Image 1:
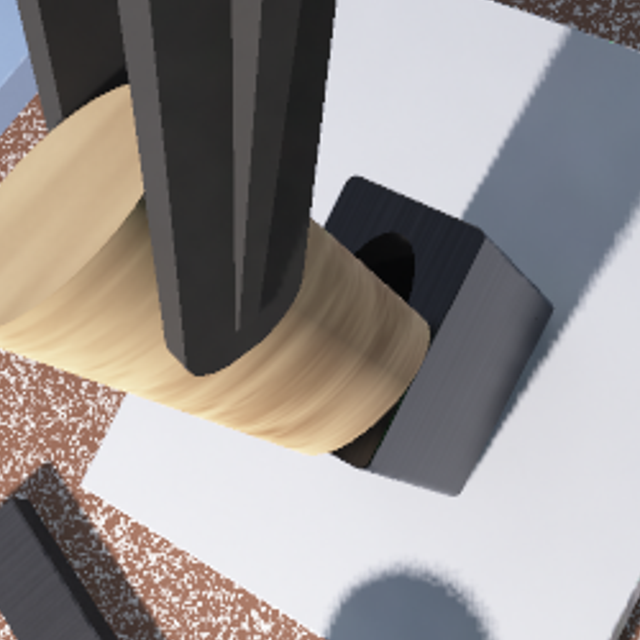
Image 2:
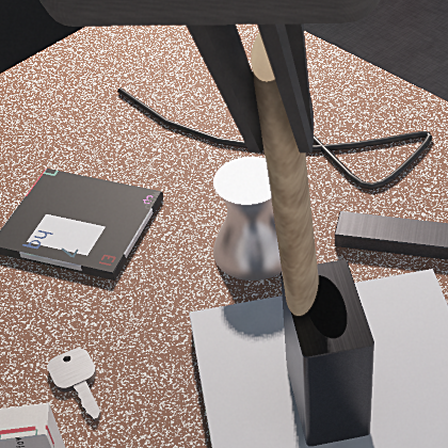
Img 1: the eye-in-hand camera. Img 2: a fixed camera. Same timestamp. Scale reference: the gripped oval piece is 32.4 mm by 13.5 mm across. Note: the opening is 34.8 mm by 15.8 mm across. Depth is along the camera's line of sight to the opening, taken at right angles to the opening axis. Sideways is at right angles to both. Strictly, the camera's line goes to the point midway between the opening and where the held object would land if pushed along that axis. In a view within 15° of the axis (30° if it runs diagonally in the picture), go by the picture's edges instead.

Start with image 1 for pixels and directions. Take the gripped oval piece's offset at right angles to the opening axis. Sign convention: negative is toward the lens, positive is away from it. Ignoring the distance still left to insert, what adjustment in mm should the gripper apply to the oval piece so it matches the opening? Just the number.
8.0
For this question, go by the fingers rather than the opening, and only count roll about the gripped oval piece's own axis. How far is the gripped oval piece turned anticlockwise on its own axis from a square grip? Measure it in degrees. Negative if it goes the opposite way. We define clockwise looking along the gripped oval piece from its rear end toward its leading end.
0
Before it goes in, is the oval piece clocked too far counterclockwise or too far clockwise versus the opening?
clockwise
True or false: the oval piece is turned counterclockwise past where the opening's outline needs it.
False
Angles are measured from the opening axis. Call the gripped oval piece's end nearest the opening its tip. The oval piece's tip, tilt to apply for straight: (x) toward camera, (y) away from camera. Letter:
x
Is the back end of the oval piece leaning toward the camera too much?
Yes
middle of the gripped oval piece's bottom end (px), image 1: (360, 385)
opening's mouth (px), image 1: (357, 318)
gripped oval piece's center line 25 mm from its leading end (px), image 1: (321, 362)
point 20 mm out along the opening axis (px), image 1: (320, 296)
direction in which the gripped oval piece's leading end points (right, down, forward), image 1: [0.35, 0.21, 0.91]
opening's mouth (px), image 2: (325, 306)
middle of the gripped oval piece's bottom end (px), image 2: (301, 284)
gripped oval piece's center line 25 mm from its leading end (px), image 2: (296, 244)
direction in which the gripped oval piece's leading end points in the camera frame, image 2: [0.08, 0.66, 0.75]
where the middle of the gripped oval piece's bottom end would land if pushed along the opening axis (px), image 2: (302, 290)
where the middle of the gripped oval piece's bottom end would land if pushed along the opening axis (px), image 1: (367, 388)
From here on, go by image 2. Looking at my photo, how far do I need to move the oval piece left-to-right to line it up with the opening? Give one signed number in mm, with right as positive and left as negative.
+9.7 mm
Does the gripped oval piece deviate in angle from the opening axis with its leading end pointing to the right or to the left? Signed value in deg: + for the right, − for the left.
3
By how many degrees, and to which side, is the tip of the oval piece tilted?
3° to the right
